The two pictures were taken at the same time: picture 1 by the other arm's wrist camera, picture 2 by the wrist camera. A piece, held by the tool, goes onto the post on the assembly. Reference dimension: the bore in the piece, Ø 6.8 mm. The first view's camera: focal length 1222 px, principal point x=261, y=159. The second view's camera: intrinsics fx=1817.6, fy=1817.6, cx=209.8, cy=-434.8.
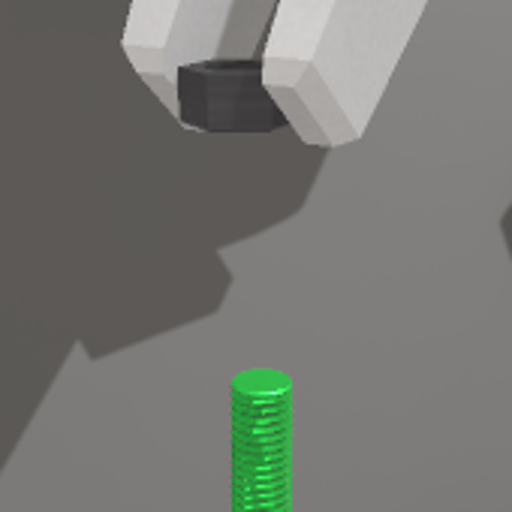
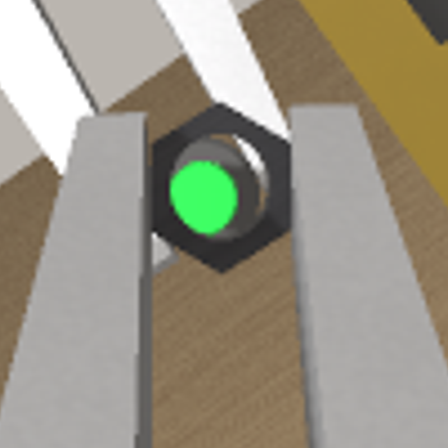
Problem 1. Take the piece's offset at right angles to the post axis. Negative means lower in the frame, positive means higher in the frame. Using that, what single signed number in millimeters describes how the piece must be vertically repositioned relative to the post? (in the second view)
-1.2 mm
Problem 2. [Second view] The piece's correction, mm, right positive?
-1.4 mm
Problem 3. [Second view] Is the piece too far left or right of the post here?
right
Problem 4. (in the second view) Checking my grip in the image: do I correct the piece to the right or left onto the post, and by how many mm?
Left, 1.4 mm
